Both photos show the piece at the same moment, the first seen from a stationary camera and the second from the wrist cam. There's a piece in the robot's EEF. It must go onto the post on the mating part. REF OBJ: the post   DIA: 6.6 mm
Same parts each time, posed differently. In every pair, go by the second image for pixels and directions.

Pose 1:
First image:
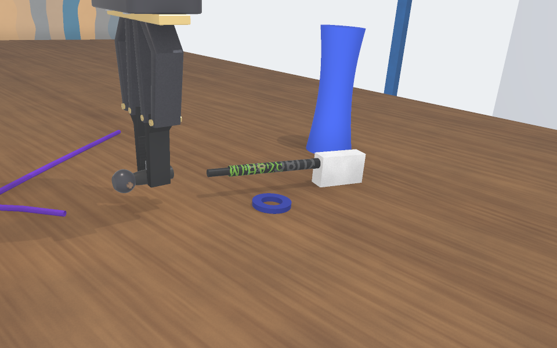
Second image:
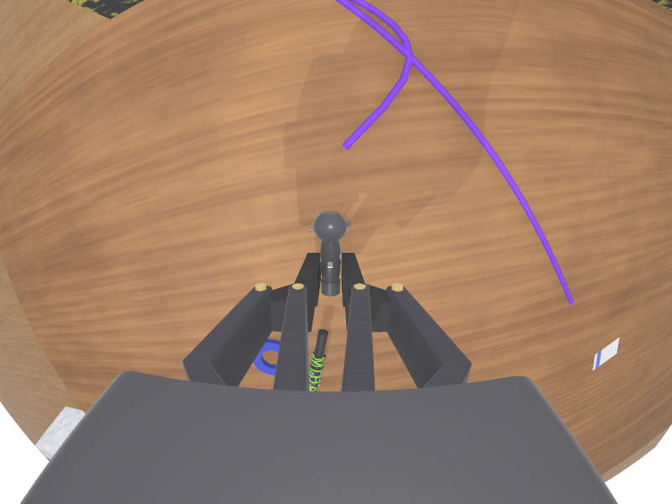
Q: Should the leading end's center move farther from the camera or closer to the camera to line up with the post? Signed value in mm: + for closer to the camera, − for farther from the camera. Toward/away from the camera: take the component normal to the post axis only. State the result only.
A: -4

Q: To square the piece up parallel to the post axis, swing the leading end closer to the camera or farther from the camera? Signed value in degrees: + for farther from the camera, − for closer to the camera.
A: 2

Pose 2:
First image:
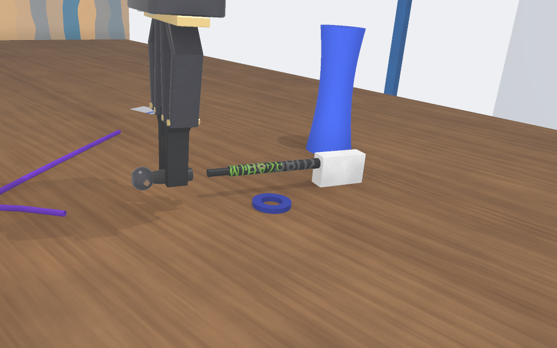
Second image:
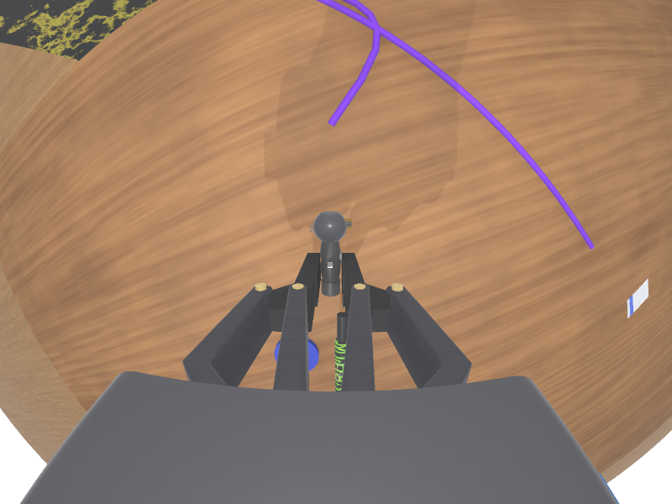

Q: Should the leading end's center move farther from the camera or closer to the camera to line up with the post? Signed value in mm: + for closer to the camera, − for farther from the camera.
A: -3

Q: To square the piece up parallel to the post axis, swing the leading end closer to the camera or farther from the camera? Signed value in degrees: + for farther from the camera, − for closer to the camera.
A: 0
